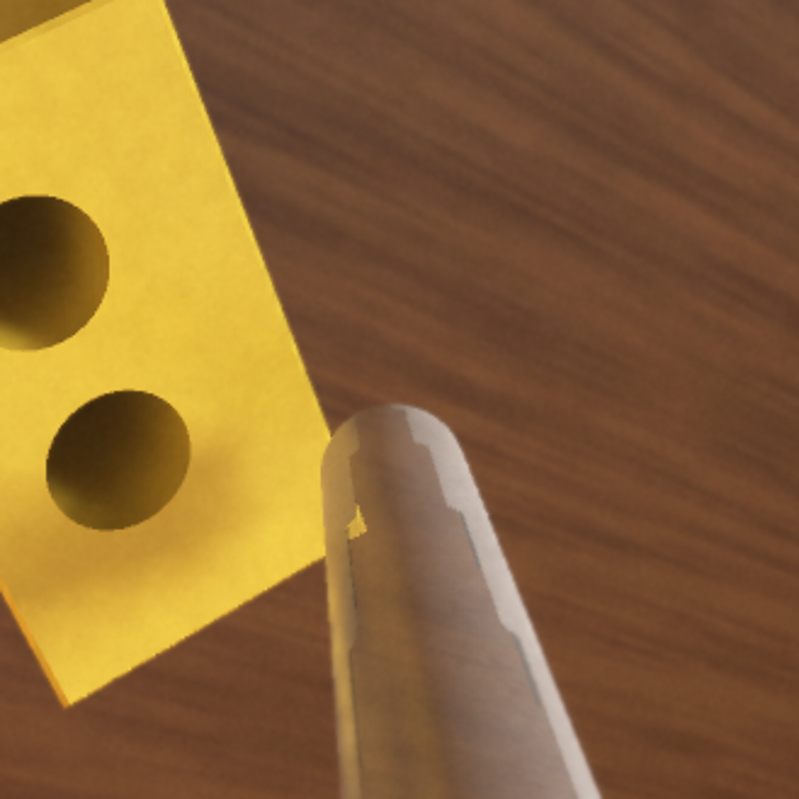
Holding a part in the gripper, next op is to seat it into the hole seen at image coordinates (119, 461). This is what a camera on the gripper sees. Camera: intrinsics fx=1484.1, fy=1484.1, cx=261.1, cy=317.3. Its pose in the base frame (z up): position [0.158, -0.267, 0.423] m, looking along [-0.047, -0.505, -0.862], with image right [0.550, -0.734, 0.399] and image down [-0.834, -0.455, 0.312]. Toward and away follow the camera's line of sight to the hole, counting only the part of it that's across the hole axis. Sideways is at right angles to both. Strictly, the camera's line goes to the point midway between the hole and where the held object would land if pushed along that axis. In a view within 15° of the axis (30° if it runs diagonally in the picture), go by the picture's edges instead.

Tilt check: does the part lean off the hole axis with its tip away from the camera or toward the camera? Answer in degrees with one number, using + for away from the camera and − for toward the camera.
22.9

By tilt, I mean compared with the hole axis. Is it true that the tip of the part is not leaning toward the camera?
Yes

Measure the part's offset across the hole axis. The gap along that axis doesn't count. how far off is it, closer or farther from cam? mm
farther, 15.4 mm

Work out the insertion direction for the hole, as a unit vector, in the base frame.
[0.00, 0.00, -1.00]

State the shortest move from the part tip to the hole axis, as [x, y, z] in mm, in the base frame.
[-13.8, 19.2, 0.0]

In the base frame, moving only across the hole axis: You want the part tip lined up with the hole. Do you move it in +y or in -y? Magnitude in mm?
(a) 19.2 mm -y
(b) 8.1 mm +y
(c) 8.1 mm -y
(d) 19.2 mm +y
d

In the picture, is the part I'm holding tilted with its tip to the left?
No

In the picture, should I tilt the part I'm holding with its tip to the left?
Yes

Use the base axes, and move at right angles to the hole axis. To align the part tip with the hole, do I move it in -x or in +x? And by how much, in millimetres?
-x, 13.8 mm

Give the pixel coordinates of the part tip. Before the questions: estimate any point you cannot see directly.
(392, 471)

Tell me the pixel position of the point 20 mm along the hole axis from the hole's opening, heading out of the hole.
(194, 554)

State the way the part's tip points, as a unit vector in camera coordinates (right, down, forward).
[0.02, -0.19, 0.98]

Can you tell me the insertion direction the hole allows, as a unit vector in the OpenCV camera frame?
[-0.40, -0.31, 0.86]

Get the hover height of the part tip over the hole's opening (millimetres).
11.7 mm

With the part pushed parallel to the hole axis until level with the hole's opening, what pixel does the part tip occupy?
(338, 425)
